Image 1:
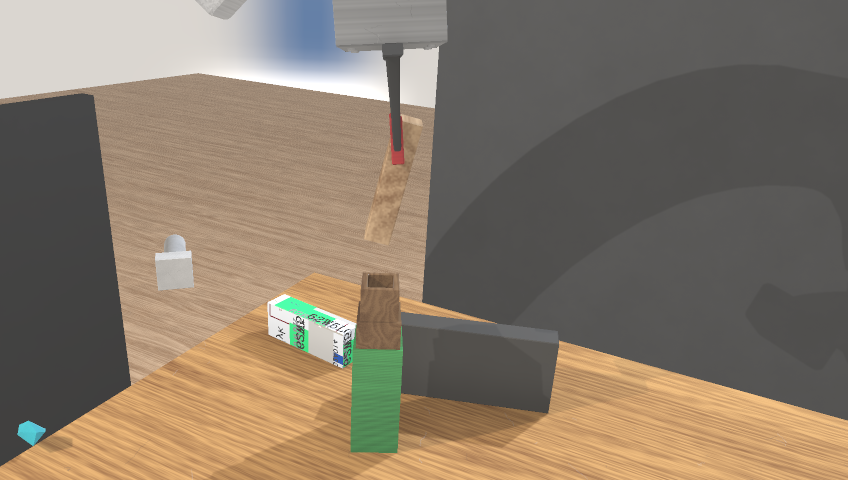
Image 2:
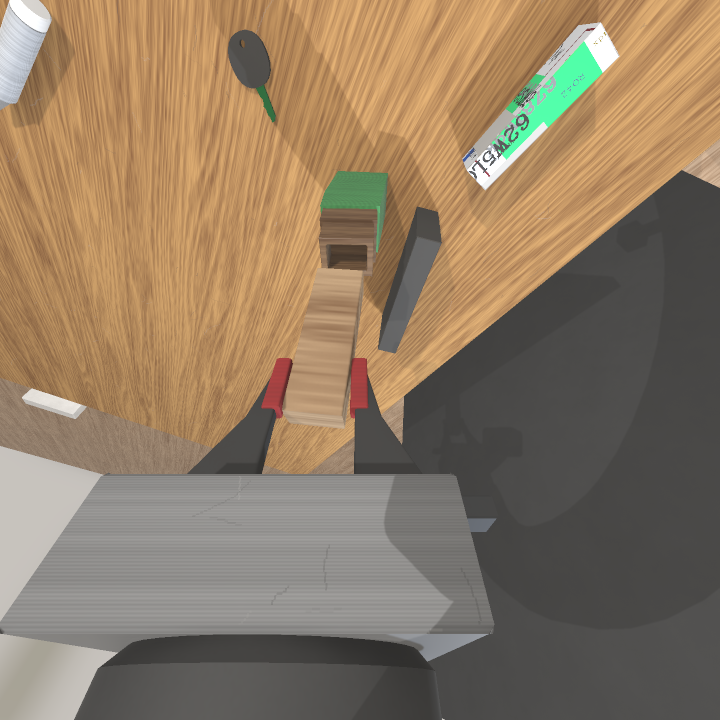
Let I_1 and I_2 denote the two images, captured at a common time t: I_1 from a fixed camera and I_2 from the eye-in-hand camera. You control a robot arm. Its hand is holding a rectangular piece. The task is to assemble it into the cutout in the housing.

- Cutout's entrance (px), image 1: (380, 280)
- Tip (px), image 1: (377, 235)
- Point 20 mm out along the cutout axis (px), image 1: (381, 251)
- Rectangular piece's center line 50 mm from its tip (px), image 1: (397, 161)
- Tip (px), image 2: (341, 280)
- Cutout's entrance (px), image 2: (346, 258)
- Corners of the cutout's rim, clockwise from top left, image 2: (325, 244), (367, 245), (366, 270), (328, 270)
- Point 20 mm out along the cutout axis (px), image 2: (344, 275)
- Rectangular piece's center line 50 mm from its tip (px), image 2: (325, 362)
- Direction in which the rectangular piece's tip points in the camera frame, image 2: [0.11, -0.86, 0.50]
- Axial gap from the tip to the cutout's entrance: 31 mm
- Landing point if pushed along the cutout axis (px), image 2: (345, 253)
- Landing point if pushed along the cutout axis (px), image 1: (375, 281)

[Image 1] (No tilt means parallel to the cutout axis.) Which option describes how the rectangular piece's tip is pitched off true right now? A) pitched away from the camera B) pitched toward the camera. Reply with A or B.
A

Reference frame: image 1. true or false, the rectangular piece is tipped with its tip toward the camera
false

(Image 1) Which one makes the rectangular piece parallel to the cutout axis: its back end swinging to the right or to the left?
Left

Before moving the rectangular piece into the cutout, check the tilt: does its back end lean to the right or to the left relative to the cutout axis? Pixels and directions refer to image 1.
Right

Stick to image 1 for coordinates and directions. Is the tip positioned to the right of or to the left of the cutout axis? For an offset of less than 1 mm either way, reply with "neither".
Left
